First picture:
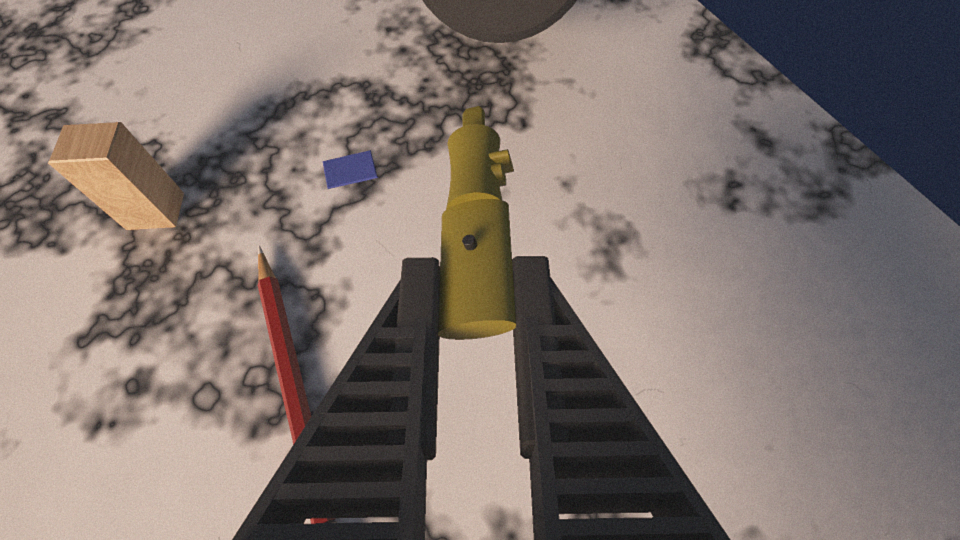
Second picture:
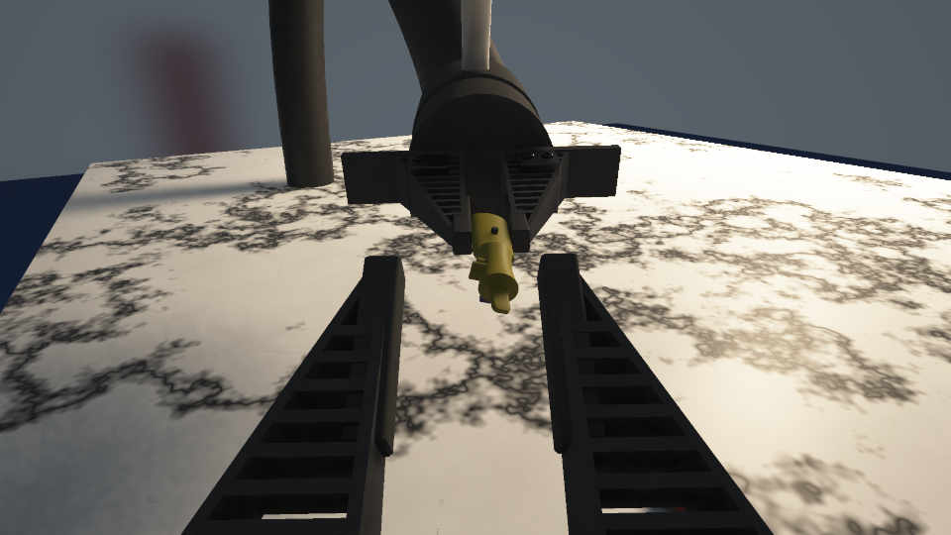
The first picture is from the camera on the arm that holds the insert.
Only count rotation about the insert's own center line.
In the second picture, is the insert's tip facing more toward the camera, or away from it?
Toward
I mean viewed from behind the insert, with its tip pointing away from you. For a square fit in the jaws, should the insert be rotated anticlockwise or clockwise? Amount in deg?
Clockwise, 14.9°
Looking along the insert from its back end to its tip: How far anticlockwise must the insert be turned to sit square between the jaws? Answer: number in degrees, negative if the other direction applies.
-14.9
